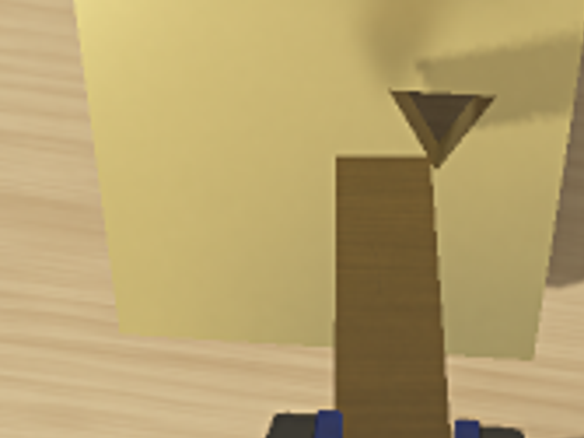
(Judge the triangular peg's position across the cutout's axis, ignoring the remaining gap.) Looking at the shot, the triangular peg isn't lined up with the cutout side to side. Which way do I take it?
Right

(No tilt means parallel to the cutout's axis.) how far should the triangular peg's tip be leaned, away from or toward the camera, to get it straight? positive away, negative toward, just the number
+7°

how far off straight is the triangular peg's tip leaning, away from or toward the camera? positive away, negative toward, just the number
-7°

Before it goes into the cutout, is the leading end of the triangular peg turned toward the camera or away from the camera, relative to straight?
toward

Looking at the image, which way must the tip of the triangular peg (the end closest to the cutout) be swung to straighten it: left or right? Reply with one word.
right
